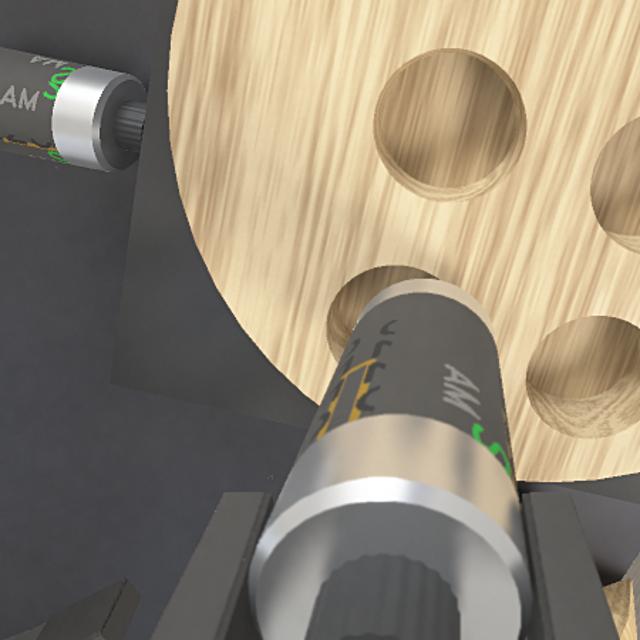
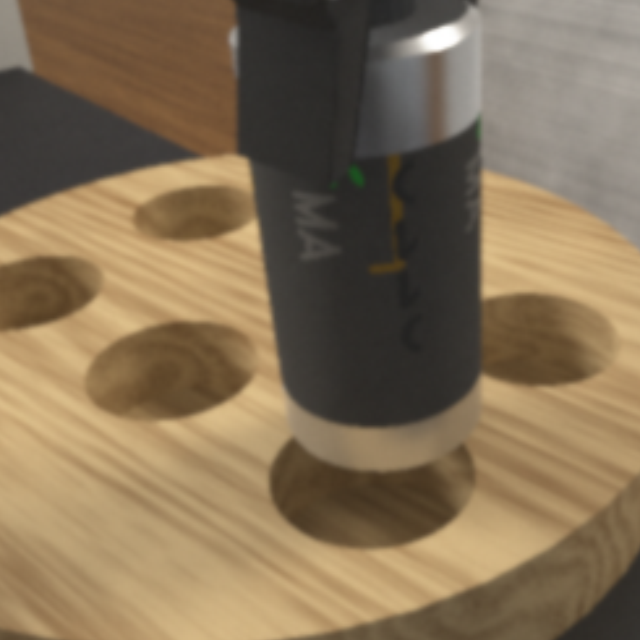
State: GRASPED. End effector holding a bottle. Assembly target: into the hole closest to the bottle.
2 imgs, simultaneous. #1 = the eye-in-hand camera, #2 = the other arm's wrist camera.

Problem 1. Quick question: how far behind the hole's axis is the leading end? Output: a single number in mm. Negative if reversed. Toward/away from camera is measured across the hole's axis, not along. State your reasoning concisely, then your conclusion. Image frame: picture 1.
Picture 1: leading end at [425, 343], hole at [396, 331]
Picture 2: leading end at [384, 410], hole at [371, 472]
Let g be the gap along the axis, d the offset away from picture 1's camera, and s the offset to the right in picture 1
s ≈ 9.6 mm
In picture 1 it looks 2.1 mm out along the axis: 0.44 g + 0.89 d - 0.05 s = 2.1
In picture 2 it looks 13.8 mm out along the axis: 0.75 g - 0.37 d + 0.55 s = 13.8
Solving: g = 10.3 mm, d = -2.2 mm
Final answer: -2.2
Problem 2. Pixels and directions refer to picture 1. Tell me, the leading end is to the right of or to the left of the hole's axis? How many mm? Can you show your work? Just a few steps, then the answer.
Leading end at [425, 343], hole at [396, 331]
Gap along the axis ≈ 10.3 mm
Pushed straight in, it lands at [425, 328]
Its miss has a component of 29.1 px to the right
Scale that way ≈ 3.01 px/mm
Offset = 29.1 / 3.01 = 9.7 mm
Final answer: Right, 9.7 mm
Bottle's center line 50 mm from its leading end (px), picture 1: [410, 445]
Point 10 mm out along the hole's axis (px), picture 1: [393, 345]
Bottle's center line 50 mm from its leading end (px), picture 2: [369, 214]
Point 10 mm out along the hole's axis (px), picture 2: [370, 437]
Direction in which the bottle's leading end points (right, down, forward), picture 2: [0.07, 0.84, 0.53]
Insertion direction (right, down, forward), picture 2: [0.05, 0.86, 0.51]
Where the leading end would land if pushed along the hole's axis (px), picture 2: [385, 444]
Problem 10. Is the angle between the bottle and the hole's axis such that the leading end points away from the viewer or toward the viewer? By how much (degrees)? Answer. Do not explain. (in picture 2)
Away, 1°
